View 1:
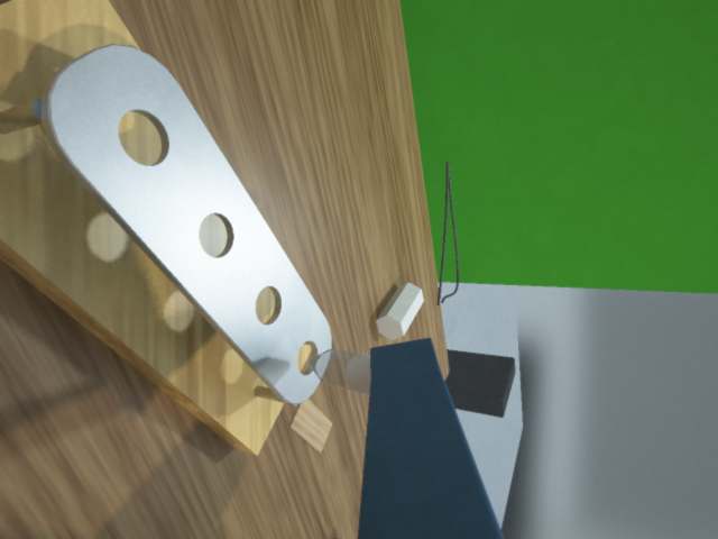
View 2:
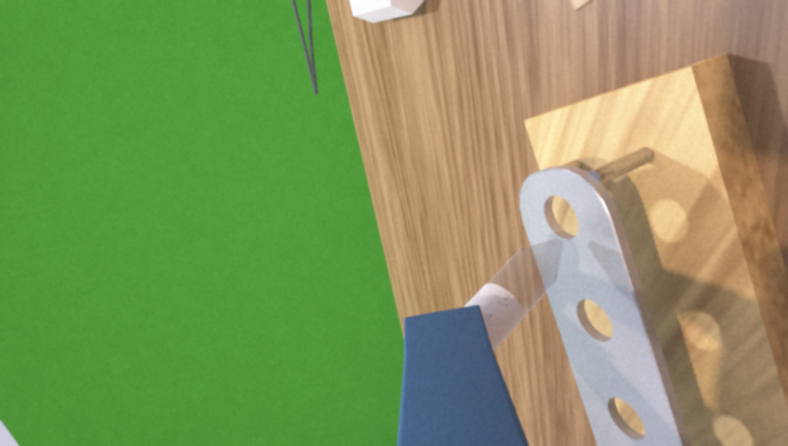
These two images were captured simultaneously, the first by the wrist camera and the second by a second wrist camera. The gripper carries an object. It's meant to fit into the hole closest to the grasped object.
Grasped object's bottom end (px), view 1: (311, 362)
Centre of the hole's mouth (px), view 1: (308, 357)
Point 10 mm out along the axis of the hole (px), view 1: (327, 360)
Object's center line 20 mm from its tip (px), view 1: (344, 369)
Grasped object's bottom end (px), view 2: (558, 242)
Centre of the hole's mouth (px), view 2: (560, 217)
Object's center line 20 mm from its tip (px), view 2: (520, 284)
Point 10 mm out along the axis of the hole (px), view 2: (535, 229)
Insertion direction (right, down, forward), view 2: [0.87, -0.36, 0.34]
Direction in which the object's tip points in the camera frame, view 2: [0.69, -0.57, 0.44]
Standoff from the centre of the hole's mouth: 7.2 mm
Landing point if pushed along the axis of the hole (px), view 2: (576, 233)
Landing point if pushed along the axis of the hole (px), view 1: (297, 360)

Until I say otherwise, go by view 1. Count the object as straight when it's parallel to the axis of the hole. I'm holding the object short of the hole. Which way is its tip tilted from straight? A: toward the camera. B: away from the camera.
B

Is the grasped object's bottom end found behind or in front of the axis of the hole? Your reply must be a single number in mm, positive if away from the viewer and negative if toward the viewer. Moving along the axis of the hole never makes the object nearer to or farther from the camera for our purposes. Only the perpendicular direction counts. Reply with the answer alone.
-7.1

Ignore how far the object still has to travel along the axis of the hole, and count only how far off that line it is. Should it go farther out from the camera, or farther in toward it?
Farther out from the camera, 7.1 mm.
